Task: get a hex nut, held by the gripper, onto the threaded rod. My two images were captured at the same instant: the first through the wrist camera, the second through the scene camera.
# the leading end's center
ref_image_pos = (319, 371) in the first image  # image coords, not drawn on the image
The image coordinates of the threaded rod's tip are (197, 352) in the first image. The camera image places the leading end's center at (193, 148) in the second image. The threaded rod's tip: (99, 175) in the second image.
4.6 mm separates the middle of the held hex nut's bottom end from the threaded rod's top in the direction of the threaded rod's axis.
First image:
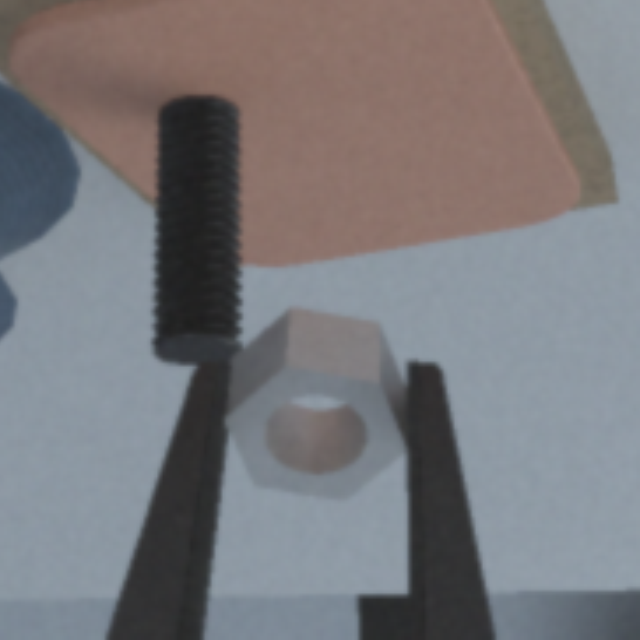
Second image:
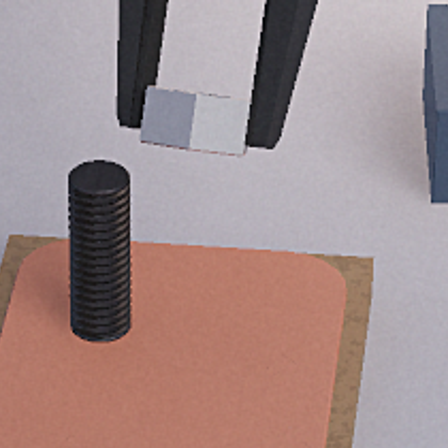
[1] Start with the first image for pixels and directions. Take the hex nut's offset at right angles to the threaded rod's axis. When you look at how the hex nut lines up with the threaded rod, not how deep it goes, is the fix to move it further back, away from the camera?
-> Yes
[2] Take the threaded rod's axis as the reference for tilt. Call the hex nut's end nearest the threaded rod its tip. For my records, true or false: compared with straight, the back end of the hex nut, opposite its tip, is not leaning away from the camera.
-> True
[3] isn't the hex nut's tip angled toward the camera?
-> no
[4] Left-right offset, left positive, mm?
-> -12.8 mm
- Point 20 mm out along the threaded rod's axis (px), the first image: (195, 555)
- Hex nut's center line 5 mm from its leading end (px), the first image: (317, 408)
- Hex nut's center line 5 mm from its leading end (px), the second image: (197, 116)
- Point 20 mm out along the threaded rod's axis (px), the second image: (97, 62)
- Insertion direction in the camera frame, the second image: [0.02, 0.79, 0.62]
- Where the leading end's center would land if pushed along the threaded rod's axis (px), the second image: (192, 174)
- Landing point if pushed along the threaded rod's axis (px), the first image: (317, 327)
